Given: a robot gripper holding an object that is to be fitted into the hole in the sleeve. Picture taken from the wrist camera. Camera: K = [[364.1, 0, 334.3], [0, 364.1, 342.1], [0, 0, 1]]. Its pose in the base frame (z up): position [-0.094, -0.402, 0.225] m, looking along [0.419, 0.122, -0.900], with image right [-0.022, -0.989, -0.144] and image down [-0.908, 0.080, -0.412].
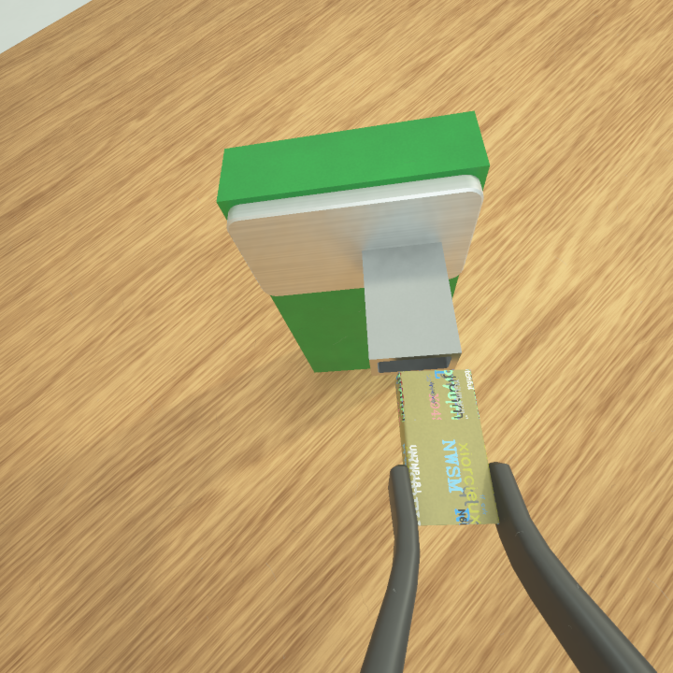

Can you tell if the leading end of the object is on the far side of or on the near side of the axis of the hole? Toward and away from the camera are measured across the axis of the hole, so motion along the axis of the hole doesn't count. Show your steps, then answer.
Tip at (431, 375), hole at (413, 365)
Gap along the axis ≈ 3.9 mm
Pushed straight in, it lands at (430, 365)
Its miss has a component of 2.2 px to the far side
Scale that way ≈ 0.95 px/mm
Offset = 2.2 / 0.95 = 2.3 mm
Answer: far side

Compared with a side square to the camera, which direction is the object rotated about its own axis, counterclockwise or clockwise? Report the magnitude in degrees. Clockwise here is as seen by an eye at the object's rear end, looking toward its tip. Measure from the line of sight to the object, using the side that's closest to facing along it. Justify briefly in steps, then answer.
Across its tip, its midline runs from (396, 376) to (466, 374)
Square to the camera, that would run from (396, 379) to (468, 371)
So it's rolled about 15° clockwise
Answer: 15 degrees clockwise

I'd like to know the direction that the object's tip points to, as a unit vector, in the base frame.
[1.00, 0.00, 0.00]

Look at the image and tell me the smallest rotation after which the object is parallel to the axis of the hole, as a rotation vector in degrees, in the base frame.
[0, 0, 0]

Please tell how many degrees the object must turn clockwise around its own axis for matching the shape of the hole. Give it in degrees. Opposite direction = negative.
-7

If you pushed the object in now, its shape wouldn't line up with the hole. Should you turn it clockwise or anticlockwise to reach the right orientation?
Turn it anticlockwise.

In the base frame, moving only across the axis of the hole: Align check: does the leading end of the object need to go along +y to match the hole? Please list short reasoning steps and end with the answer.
Move right ≈ -5.8 mm, along [0.00, -0.99, 0.11]
Move to the far side ≈ -2.3 mm, along [0.00, -0.11, -0.99]
y: -5.8 × -0.99 + -2.3 × -0.11 = 6.0 mm
Answer: yes

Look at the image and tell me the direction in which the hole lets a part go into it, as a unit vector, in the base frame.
[1.00, 0.00, 0.00]

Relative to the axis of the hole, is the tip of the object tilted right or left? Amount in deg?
0 degrees
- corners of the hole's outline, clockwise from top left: (377, 361), (452, 356), (447, 368), (378, 373)
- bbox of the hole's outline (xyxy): [377, 356, 452, 373]
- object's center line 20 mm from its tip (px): (439, 431)
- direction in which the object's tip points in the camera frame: [-0.02, -0.91, 0.42]
